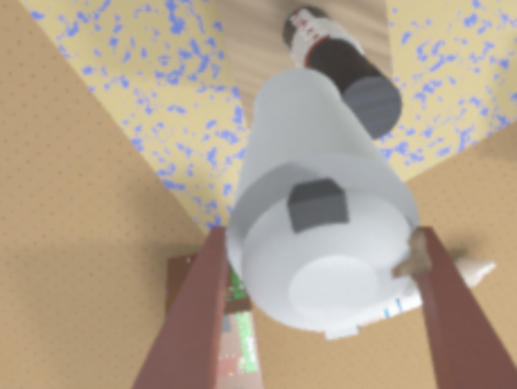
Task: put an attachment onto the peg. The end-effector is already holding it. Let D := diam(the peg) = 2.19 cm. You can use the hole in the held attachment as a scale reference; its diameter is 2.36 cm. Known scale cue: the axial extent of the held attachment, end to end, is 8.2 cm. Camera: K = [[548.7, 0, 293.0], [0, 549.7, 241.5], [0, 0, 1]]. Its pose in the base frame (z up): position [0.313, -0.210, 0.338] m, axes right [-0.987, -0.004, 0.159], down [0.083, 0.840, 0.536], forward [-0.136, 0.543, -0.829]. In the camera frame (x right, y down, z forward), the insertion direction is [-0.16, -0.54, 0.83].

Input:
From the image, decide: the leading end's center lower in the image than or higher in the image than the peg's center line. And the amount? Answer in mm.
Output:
Higher, 2 mm
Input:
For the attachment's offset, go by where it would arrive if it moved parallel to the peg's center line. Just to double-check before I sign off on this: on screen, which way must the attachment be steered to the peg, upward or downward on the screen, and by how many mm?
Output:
Downward, 2 mm
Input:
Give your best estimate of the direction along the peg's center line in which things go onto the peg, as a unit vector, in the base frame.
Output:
[0.00, 0.00, -1.00]
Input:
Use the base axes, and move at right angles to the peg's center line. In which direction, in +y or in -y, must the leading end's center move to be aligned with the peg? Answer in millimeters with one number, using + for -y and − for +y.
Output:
-2
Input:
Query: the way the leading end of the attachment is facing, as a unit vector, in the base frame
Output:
[-0.08, -0.09, -0.99]
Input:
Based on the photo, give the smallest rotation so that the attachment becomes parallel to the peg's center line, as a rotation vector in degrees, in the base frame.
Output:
[5, -4, 0]
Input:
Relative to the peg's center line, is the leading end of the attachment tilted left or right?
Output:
Right
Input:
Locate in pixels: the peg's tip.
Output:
(370, 110)
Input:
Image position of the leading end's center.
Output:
(297, 111)
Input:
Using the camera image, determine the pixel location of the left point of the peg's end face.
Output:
(337, 111)
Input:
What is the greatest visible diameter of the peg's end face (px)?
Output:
69 px
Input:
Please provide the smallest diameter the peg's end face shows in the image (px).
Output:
60 px
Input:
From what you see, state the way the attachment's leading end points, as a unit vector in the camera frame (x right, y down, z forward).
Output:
[-0.08, -0.62, 0.78]
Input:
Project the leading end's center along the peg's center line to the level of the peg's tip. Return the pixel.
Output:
(295, 107)
